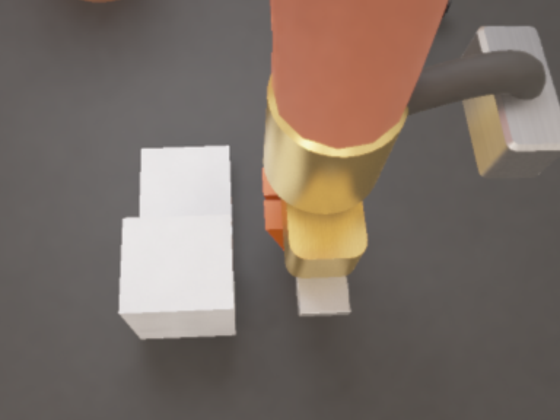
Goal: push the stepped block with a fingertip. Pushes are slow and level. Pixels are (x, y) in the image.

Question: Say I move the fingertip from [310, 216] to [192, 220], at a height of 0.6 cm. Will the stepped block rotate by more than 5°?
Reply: Yes.
